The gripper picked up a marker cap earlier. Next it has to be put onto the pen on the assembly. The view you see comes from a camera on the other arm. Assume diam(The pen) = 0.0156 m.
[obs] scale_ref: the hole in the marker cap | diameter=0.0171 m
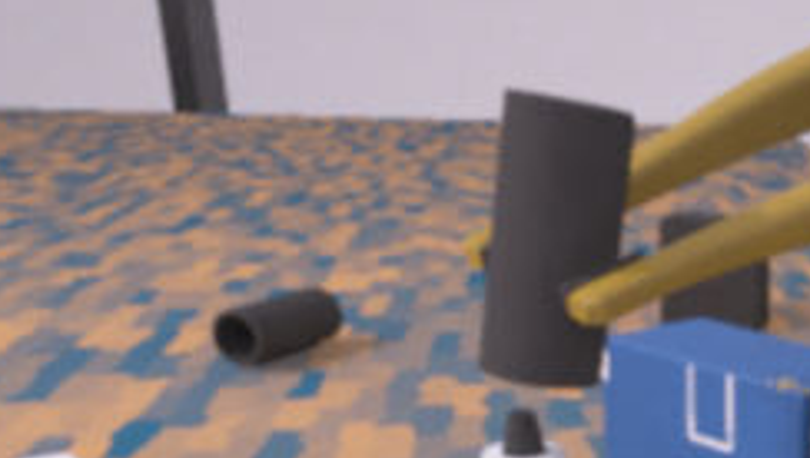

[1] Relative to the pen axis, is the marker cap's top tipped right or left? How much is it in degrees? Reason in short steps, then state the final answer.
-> Lower end at x=540, y=373
30 mm back along its center line: x=559, y=199
If it were straight, that would be at x=530, y=197
The difference has a component of 29.4 px right
At about 6.27 px/mm, that's 29.4 / 6.27 = 4.7 mm
Its top leans asin(4.7 / 30) = 9° that way, so its lower end points left
Final answer: right, 9°
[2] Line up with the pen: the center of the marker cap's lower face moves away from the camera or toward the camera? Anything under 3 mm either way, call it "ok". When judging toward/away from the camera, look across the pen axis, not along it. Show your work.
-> Lower end at x=540, y=373, pen at x=521, y=412
Gap along the axis ≈ 6.8 mm
Pushed straight on, it lands at x=542, y=411
Its miss has a component of 0.9 px away from the camera
Scale that way ≈ 1.67 px/mm
Offset = 0.9 / 1.67 = 0.5 mm
Final answer: ok
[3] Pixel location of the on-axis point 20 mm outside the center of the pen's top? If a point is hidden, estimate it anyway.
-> x=514, y=298
